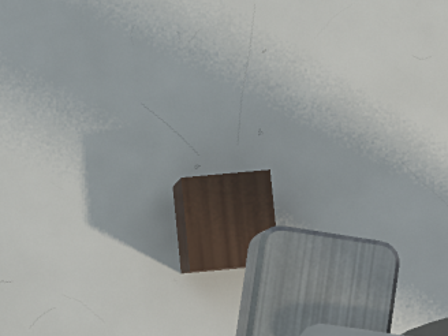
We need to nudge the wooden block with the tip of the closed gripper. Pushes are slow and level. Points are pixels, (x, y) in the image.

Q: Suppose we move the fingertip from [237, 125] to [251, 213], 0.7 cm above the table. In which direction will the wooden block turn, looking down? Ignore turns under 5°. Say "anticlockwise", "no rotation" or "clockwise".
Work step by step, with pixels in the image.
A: In the image, it goes mostly down.
The center of mass is at [224, 223]. Projected to the push's height, it's at [219, 225].
The push's line passes right of the center of mass.
Pushing down, right of the center of mass, turns it clockwise.
Answer: clockwise
